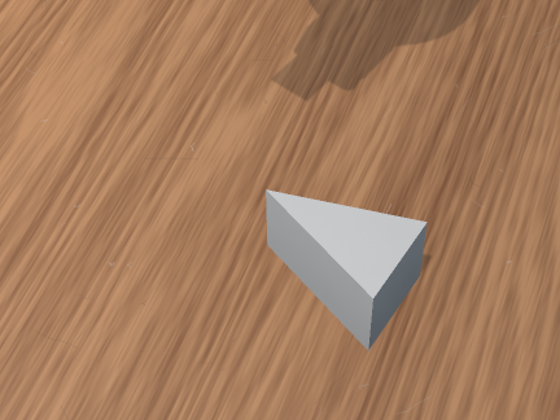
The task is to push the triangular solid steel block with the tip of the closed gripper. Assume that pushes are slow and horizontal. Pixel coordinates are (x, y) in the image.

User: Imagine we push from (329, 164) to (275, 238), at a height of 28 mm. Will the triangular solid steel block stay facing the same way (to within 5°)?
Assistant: No

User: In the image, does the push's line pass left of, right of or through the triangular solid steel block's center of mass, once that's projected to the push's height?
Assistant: Left of it

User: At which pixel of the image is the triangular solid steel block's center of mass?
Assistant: (352, 263)

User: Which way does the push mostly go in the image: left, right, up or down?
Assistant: down
